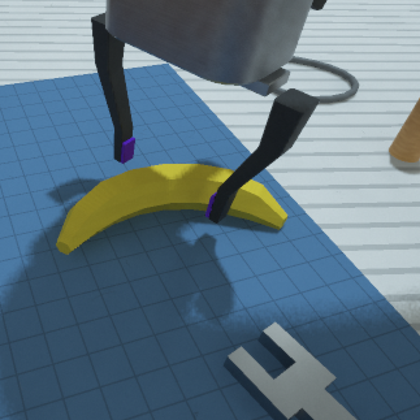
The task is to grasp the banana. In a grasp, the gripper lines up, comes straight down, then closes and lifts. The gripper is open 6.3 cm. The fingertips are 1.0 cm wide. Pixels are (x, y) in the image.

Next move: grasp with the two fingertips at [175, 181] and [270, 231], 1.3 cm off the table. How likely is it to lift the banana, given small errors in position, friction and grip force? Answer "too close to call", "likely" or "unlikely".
unlikely
